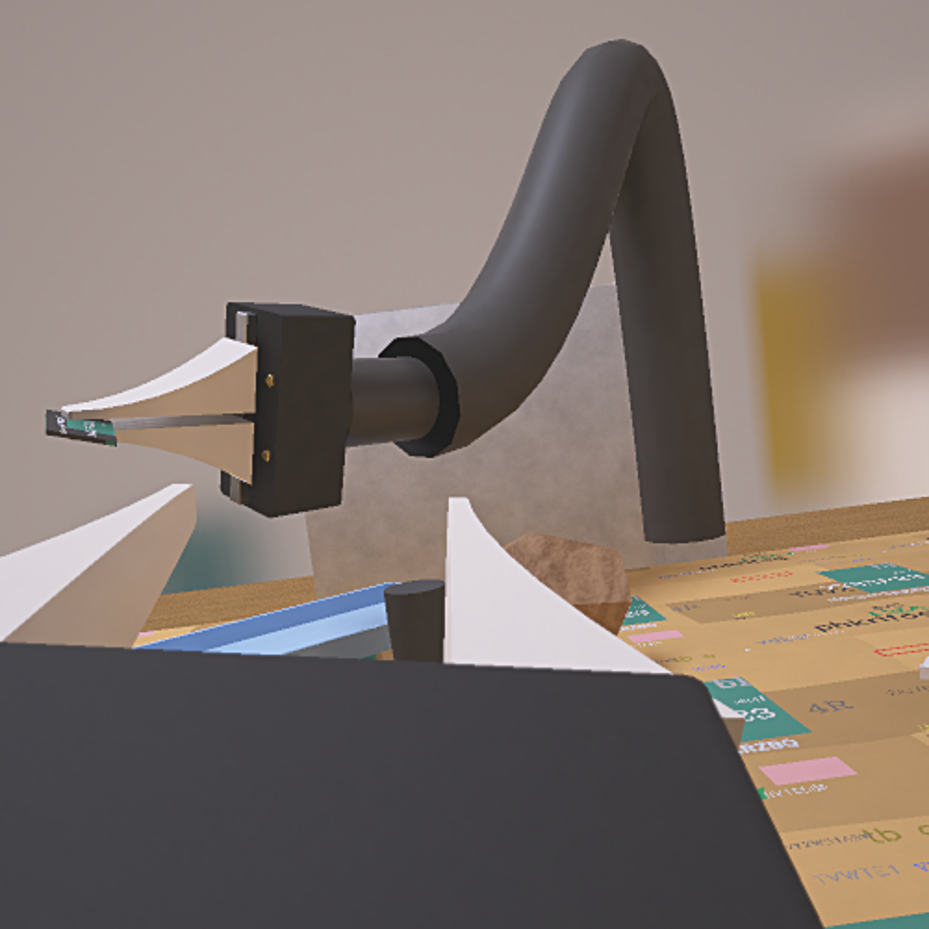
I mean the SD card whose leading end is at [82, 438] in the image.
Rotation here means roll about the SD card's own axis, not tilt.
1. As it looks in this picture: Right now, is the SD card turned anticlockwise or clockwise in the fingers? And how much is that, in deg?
10° clockwise
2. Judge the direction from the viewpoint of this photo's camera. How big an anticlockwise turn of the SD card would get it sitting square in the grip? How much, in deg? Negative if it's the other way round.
10
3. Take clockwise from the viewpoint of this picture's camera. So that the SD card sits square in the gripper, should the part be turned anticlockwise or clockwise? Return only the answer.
anticlockwise
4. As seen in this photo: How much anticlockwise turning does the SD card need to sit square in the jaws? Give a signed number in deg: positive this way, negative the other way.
10
